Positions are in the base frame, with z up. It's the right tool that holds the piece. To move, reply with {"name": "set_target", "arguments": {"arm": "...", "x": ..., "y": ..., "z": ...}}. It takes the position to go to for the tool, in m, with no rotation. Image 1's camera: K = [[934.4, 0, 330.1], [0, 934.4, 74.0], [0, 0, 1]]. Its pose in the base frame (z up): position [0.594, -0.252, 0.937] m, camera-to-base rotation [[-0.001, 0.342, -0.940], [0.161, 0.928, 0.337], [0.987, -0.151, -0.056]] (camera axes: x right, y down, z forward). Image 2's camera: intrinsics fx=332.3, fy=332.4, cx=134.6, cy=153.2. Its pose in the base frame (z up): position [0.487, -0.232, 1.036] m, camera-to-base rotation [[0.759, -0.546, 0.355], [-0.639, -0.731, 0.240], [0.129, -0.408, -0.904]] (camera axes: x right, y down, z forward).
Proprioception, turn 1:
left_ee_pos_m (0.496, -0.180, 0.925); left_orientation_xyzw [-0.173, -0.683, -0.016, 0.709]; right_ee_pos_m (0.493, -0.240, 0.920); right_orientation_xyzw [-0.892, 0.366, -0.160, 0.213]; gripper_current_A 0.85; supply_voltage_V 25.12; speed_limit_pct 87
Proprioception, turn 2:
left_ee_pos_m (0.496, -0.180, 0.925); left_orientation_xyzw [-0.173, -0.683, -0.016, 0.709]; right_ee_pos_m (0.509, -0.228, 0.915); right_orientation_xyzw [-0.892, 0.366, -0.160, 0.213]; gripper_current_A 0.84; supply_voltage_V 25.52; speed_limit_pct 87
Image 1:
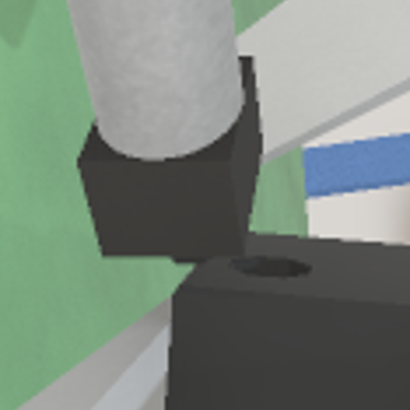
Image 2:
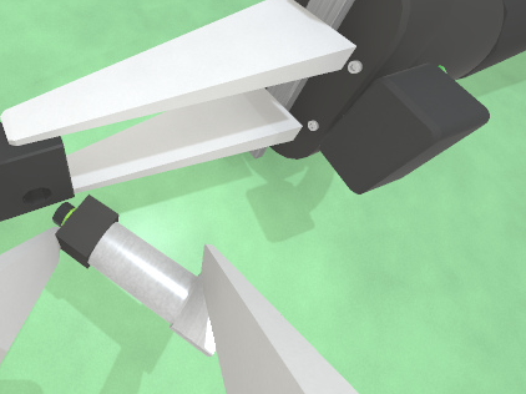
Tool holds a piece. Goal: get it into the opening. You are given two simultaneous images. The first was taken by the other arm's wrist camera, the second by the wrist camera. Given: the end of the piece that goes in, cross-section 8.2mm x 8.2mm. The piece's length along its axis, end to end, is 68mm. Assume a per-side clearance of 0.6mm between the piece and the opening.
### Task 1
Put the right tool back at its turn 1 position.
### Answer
{"name": "set_target", "arguments": {"arm": "right", "x": 0.493, "y": -0.240, "z": 0.920}}
